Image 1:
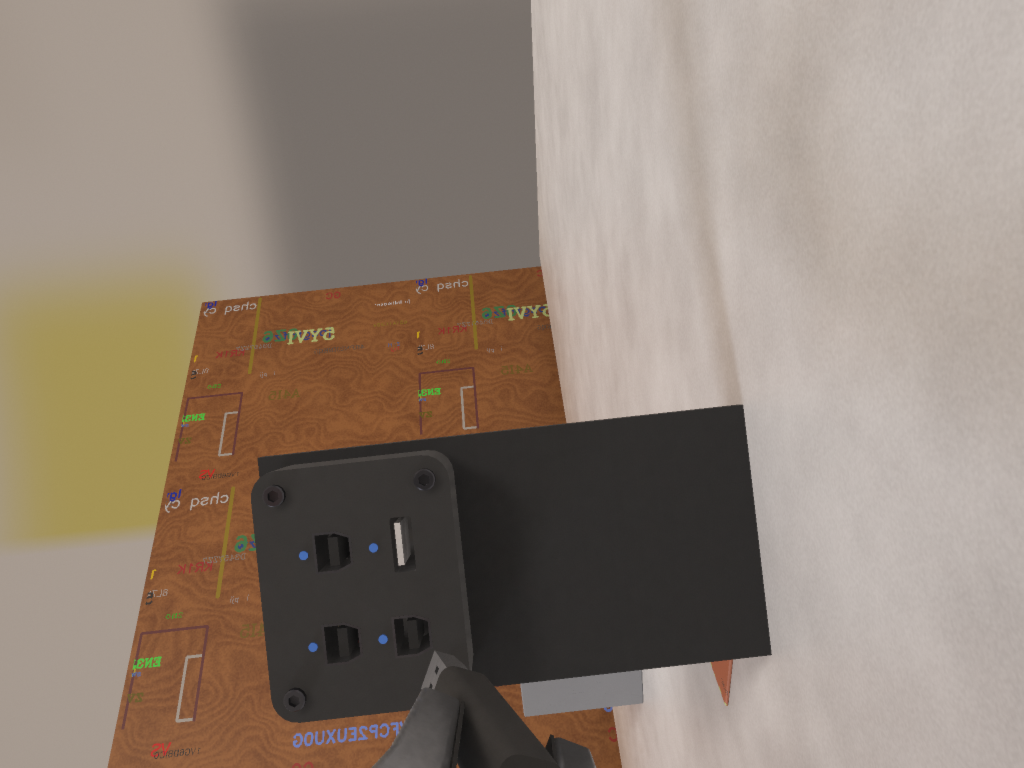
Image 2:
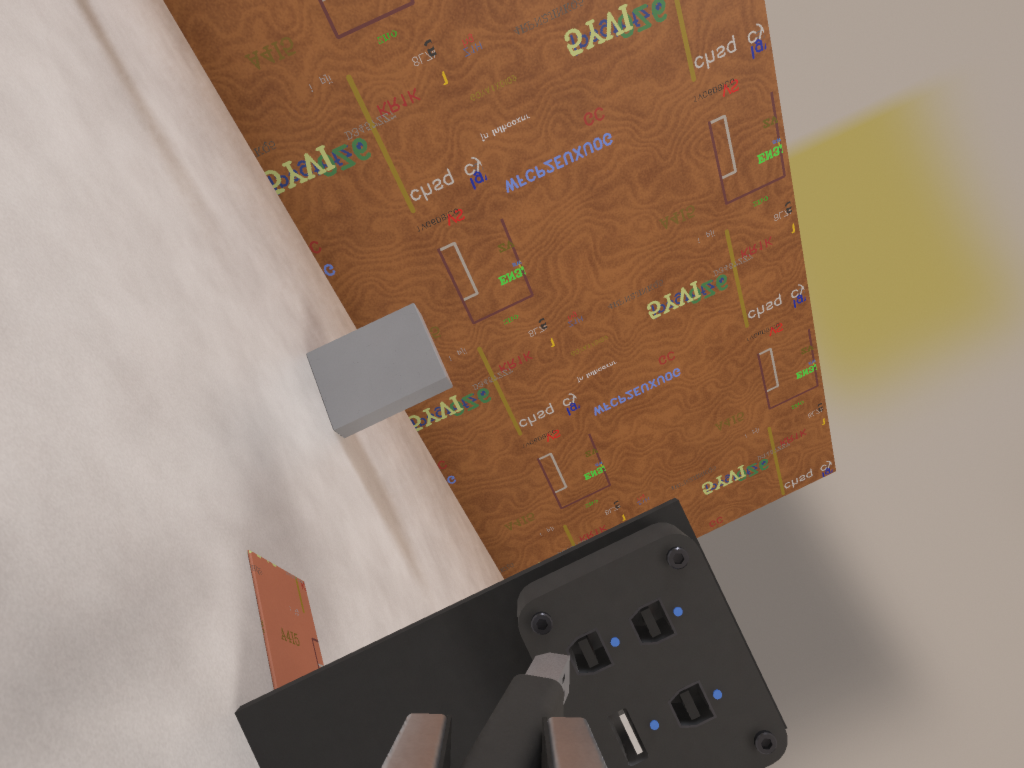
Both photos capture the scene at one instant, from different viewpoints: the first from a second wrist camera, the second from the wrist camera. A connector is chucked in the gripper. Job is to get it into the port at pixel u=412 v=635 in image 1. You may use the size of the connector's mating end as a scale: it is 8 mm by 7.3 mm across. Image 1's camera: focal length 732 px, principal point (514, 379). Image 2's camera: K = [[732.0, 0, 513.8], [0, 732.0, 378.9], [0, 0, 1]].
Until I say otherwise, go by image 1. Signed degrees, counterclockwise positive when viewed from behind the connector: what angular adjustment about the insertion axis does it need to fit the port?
+27
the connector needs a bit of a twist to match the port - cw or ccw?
ccw
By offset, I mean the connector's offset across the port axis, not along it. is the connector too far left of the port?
no
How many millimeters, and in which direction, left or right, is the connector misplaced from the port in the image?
9 mm, right
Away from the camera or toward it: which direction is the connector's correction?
Toward the camera.
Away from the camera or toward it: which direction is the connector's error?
Away from the camera.
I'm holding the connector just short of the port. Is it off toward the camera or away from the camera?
It's off away from the camera.
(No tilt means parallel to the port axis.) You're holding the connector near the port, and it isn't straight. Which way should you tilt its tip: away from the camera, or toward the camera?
toward
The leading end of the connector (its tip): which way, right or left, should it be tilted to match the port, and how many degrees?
Right, 18°
